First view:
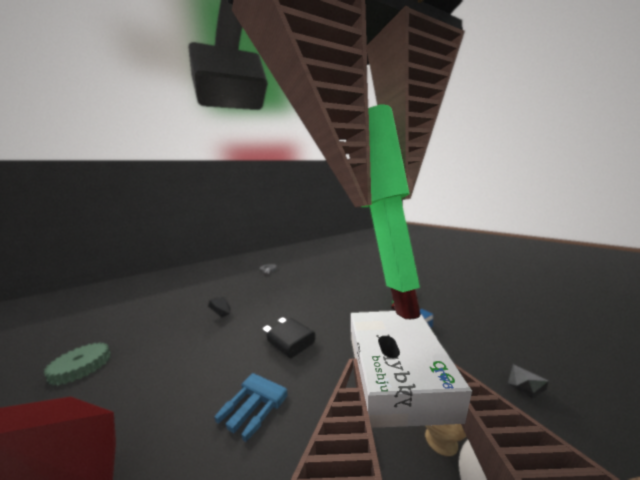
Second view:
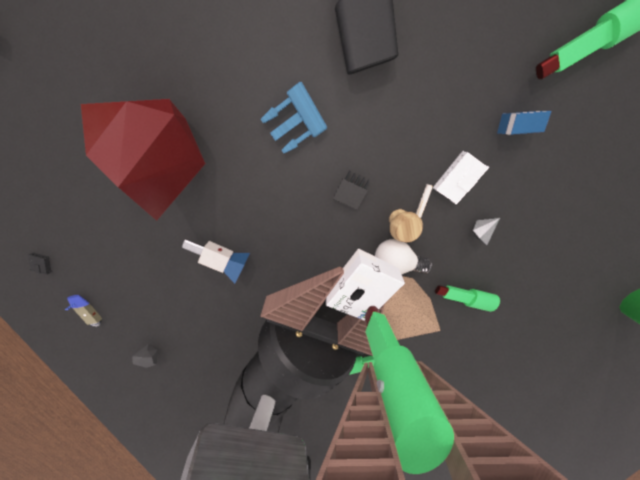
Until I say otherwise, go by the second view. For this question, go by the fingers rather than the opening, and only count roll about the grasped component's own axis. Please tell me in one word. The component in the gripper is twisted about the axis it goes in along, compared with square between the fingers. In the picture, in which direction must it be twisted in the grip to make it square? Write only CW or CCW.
CCW

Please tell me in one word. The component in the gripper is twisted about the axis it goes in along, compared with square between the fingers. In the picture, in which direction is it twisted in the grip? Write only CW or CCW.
CW

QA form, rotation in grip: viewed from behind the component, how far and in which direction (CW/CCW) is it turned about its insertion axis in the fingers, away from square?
19° CW

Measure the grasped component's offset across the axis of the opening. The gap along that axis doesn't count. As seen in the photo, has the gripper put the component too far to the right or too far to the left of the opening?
It has put it too far to the right.

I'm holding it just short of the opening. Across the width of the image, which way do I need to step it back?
To the left.

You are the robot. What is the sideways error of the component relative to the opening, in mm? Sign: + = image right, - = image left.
+6.6 mm

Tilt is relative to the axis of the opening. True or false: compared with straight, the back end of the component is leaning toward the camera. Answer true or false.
true

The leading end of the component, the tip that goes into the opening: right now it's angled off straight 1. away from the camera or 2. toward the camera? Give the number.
1

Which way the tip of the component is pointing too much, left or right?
It points too much to the left.

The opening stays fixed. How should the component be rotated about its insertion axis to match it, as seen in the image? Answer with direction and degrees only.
clockwise 11 degrees

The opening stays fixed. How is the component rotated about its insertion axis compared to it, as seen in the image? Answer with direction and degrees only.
counterclockwise 11 degrees

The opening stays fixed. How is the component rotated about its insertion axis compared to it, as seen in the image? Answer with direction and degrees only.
counterclockwise 11 degrees

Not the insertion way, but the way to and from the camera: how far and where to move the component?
3.7 mm closer to the camera

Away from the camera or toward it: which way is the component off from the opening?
away
